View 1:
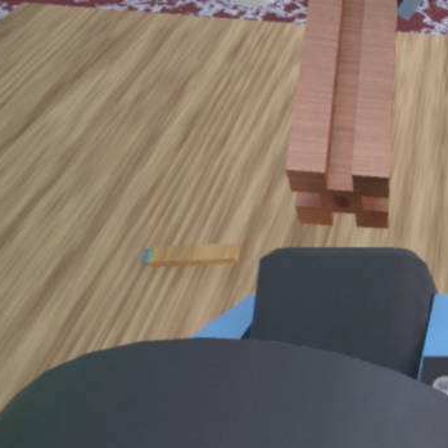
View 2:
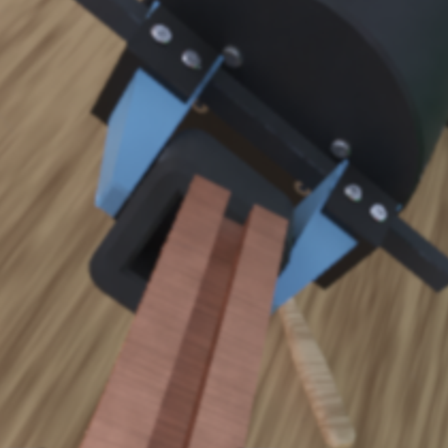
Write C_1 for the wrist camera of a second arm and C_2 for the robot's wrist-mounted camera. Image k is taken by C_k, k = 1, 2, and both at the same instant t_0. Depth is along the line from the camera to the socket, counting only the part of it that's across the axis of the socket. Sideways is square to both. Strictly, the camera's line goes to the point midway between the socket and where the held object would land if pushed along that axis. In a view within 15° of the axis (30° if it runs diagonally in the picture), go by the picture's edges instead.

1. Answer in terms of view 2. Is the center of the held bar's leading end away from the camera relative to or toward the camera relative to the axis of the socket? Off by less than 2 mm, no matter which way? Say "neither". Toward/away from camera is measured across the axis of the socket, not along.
Toward

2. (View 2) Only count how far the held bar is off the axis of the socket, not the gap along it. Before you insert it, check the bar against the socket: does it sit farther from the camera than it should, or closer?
Closer

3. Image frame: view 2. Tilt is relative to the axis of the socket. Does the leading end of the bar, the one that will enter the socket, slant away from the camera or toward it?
toward

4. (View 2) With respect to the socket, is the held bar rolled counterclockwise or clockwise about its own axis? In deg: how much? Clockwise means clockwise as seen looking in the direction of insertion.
Counterclockwise, 11.4 degrees

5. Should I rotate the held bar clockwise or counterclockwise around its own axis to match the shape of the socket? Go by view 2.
Clockwise

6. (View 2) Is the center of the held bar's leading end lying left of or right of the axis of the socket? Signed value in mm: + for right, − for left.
4.1

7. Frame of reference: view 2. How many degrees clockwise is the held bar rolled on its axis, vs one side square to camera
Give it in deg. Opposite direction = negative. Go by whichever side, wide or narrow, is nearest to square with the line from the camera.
7.0
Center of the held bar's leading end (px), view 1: (341, 202)
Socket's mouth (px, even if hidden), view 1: (355, 270)
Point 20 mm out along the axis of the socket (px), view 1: (361, 192)
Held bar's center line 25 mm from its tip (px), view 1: (349, 112)
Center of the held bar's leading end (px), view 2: (223, 238)
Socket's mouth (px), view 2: (193, 263)
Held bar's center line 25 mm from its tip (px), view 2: (204, 299)
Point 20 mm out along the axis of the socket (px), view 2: (181, 296)
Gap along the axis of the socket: 11.5 mm
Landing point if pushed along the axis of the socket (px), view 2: (228, 222)
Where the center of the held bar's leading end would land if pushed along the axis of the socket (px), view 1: (337, 251)
